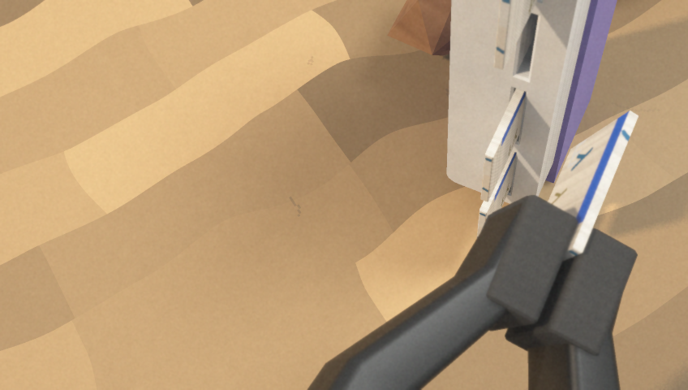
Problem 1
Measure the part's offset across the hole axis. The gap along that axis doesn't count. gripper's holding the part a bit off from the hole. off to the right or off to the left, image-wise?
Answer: to the right
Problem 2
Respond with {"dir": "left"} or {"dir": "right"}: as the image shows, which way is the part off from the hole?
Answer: {"dir": "right"}
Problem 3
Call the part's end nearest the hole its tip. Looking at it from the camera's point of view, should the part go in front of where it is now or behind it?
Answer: behind
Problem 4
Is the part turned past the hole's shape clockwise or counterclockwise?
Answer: clockwise
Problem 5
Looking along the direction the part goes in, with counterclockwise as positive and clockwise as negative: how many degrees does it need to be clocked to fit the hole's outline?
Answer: 22°
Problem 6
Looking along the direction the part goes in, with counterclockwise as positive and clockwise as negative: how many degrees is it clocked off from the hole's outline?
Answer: -22°
